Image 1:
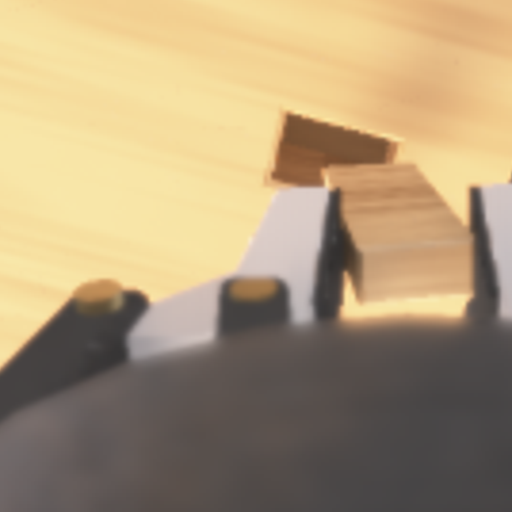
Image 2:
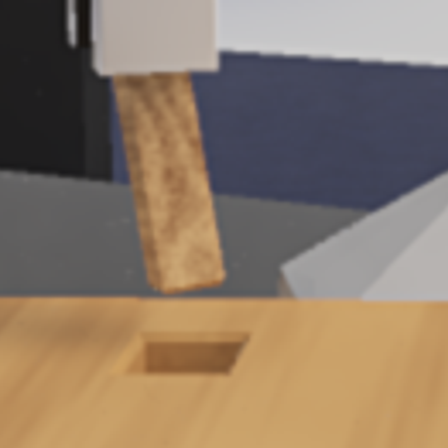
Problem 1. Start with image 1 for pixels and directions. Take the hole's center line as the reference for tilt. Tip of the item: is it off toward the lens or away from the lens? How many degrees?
Away from the lens, 9°
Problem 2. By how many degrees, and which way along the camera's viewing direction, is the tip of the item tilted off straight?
9° away from the camera
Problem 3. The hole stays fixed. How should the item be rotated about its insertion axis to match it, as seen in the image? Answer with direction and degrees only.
clockwise 17 degrees
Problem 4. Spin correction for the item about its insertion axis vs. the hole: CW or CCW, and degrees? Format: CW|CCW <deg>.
CW 17
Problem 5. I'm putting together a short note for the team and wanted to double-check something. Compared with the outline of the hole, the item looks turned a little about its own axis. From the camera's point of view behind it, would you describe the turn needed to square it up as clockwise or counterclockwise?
Clockwise
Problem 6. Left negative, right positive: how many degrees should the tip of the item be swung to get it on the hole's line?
8°
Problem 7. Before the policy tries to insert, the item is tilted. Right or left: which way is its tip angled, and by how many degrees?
Left, 8 degrees
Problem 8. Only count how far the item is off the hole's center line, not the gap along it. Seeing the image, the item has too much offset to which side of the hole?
The right
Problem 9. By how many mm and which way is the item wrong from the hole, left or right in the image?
6.0 mm right
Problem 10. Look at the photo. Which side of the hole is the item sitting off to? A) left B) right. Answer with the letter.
B
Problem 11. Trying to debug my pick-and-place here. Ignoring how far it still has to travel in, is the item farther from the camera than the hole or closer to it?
Farther
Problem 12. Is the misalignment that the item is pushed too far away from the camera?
Yes
